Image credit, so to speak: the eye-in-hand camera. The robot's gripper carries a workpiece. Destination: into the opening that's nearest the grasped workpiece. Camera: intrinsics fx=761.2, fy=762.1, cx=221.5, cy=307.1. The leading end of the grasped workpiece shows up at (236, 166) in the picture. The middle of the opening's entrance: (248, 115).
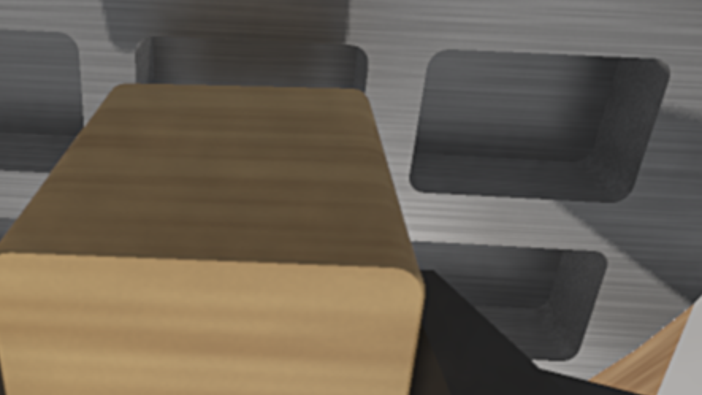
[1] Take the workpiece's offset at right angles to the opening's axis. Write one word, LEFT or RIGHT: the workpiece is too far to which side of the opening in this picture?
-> LEFT

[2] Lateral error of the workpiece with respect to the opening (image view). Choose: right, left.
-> Left
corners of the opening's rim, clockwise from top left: (134, 35), (371, 45), (353, 189), (138, 178)
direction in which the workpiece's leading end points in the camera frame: [0.08, -0.52, 0.85]

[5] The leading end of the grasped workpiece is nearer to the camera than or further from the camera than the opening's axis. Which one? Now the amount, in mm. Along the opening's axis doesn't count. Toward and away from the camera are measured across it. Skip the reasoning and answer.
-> 2.3 mm further

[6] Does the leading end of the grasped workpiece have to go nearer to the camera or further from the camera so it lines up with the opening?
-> nearer

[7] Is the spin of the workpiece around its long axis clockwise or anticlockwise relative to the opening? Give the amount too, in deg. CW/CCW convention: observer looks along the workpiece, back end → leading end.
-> 1 deg anticlockwise

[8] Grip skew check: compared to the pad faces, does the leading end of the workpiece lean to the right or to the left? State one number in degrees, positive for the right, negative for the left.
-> 5
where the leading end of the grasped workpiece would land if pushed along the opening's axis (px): (243, 125)
